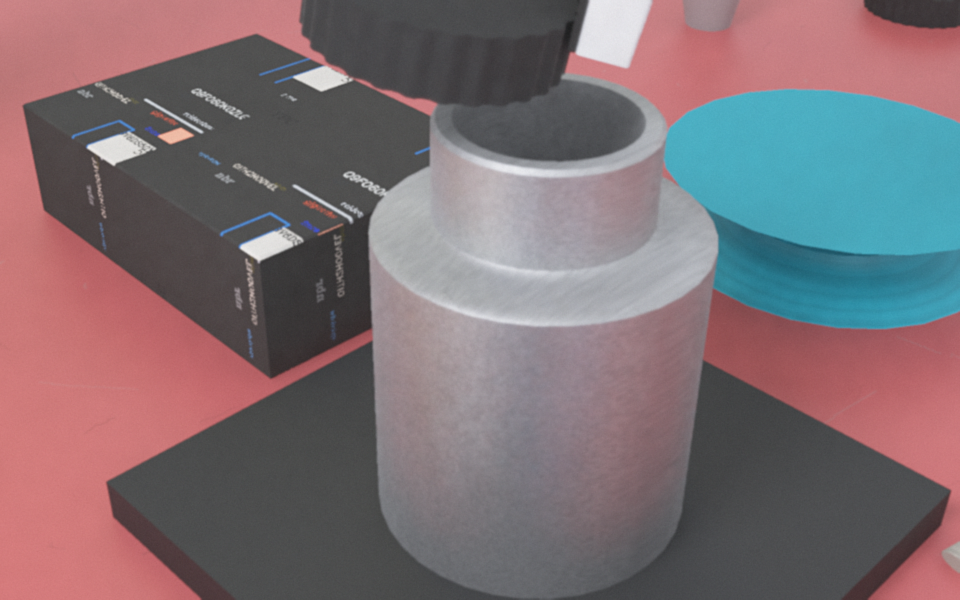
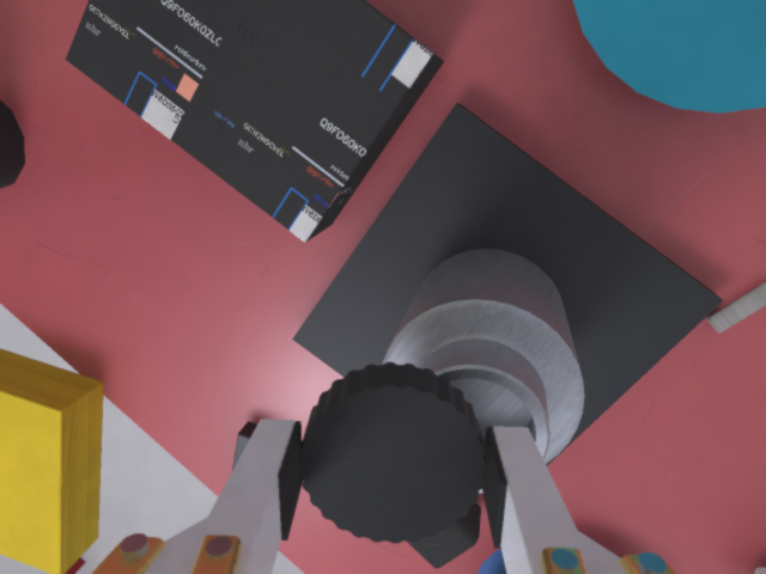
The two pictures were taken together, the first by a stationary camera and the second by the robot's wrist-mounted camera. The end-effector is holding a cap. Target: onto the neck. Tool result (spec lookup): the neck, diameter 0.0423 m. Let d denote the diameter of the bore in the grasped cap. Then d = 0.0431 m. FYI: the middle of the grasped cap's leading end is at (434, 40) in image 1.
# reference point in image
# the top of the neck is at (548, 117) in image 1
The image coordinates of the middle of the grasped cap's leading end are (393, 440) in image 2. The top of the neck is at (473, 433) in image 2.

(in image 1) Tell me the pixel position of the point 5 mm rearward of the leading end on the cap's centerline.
(439, 14)

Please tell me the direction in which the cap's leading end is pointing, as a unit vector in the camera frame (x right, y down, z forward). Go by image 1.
[-0.19, 0.79, 0.58]

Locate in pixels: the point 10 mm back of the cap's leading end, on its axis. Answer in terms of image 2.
(392, 463)

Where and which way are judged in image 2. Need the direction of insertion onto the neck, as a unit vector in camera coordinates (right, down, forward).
[0.22, -0.31, 0.93]

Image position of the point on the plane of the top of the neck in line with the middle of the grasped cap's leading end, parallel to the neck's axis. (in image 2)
(400, 417)

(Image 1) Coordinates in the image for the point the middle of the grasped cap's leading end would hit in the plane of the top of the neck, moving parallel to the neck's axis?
(434, 101)

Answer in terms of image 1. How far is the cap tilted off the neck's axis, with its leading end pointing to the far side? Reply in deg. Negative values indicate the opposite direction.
2

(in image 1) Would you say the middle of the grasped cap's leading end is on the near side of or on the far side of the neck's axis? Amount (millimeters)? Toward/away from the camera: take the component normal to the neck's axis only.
Far side, 5.6 mm

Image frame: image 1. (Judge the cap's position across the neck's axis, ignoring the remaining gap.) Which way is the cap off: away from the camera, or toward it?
away

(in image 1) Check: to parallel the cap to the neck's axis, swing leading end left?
No
